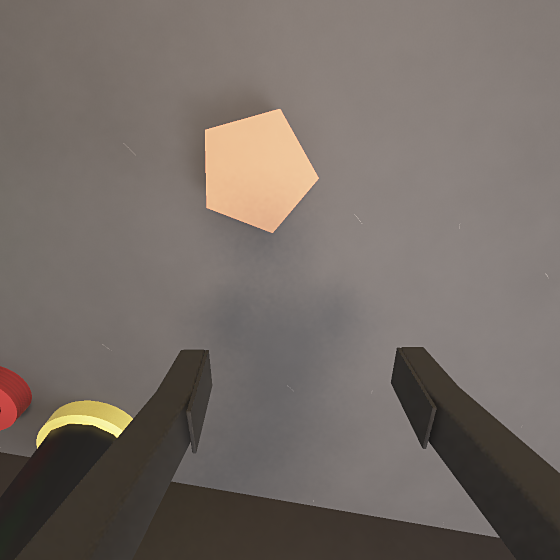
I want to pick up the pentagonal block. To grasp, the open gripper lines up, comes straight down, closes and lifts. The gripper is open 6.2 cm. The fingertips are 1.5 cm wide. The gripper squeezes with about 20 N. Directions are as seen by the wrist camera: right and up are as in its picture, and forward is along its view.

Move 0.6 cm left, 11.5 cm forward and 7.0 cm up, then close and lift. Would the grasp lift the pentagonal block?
No.
